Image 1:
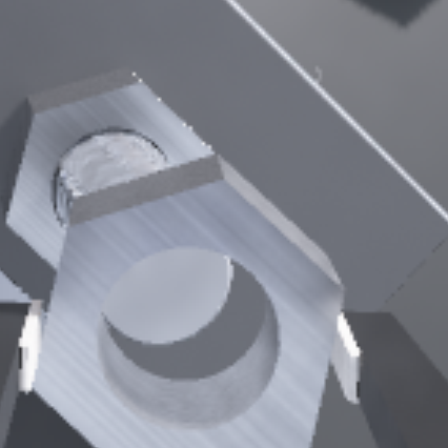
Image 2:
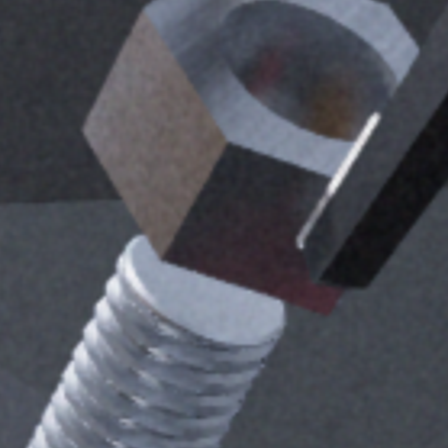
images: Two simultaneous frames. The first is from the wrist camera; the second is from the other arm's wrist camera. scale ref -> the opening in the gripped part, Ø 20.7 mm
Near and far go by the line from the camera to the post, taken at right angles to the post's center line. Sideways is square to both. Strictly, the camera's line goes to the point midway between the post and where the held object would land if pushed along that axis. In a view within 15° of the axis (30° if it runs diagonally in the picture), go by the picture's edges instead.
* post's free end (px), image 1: (161, 276)
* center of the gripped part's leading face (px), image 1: (184, 297)
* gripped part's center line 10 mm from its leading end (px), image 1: (186, 321)
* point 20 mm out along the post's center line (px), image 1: (189, 326)
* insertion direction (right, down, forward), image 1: [-0.14, -0.04, 0.99]
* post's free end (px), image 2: (207, 283)
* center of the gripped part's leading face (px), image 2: (243, 187)
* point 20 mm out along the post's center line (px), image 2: (284, 135)
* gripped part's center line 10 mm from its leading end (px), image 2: (283, 119)
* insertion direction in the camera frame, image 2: [-0.39, 0.75, 0.53]
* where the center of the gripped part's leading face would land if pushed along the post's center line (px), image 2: (197, 277)
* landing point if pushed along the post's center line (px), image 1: (167, 268)
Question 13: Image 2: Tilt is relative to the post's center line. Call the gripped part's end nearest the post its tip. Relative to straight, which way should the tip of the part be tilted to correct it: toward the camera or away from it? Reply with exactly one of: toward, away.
toward
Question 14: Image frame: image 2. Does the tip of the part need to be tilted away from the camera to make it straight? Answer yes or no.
no
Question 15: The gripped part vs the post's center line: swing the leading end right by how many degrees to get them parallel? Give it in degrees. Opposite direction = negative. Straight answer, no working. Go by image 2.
3
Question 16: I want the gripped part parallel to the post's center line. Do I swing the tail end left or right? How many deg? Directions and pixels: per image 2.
3° left
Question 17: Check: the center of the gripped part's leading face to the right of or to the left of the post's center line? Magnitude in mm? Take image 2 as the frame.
1.3 mm left
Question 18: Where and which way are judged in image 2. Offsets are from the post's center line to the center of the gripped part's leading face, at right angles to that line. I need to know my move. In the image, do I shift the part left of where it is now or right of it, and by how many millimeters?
Right of it, 1.3 mm
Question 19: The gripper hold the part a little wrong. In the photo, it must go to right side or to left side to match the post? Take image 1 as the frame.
Left side
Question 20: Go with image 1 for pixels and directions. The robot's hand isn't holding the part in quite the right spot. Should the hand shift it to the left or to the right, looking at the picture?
It should shift it to the left.
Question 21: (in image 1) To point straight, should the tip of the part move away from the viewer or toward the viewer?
toward
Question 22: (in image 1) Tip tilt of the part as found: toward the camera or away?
As found, the tip is tilted 7° away from the camera.
